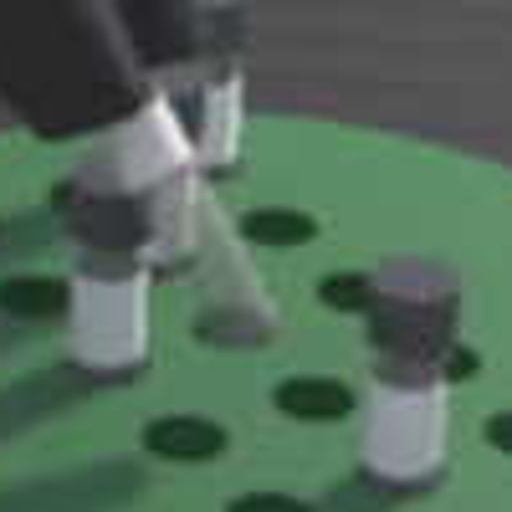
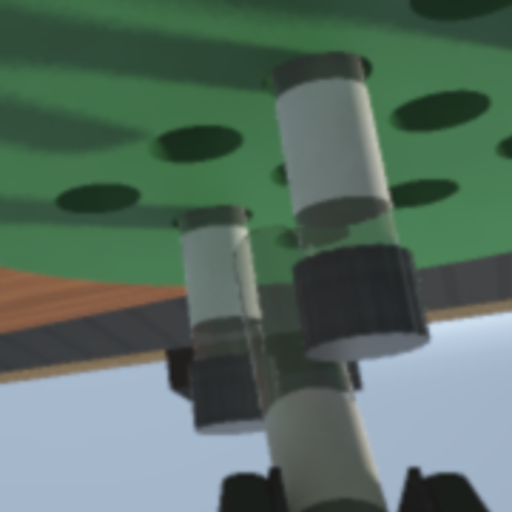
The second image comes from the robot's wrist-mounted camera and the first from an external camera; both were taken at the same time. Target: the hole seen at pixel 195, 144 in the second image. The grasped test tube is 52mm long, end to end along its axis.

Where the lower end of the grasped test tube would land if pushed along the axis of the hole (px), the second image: [256, 156]
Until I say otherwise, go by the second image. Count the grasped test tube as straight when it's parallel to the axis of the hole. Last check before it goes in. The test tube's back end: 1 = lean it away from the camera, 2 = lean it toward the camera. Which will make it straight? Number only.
1
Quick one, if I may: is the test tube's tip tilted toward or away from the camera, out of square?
Away
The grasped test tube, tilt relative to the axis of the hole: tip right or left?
Left
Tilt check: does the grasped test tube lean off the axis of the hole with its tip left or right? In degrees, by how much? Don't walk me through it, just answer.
2° left
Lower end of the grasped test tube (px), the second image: [271, 253]
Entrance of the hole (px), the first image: [184, 438]
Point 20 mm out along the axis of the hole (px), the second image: [216, 309]
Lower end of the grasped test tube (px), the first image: [248, 334]
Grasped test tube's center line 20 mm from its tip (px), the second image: [302, 380]
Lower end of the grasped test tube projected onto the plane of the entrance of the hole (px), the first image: [243, 417]
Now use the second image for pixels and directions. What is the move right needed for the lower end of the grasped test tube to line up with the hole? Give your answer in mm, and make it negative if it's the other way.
-7.1
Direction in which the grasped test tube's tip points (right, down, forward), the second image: [0.00, -0.53, 0.85]
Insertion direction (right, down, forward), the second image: [-0.06, -0.90, 0.44]
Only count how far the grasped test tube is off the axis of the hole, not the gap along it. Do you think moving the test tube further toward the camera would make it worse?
No
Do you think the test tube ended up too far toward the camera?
No
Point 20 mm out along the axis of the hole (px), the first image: [191, 303]
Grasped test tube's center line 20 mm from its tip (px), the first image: [176, 203]
